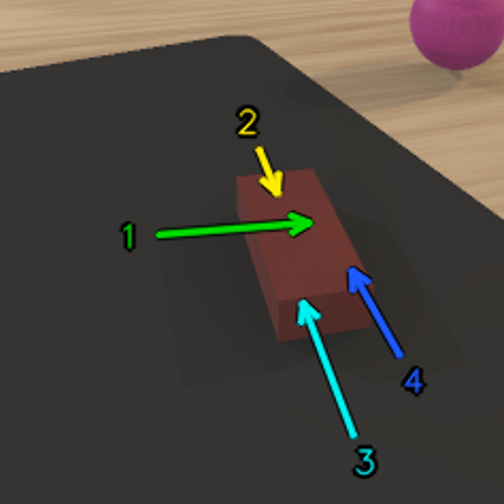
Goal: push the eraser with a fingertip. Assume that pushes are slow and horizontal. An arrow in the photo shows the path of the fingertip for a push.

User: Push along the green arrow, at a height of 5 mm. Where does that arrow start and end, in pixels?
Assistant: From (158, 234) to (308, 222)

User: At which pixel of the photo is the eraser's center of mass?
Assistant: (297, 245)

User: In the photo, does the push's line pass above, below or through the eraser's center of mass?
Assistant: Above it

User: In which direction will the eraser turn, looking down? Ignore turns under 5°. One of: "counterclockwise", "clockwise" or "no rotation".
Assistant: clockwise
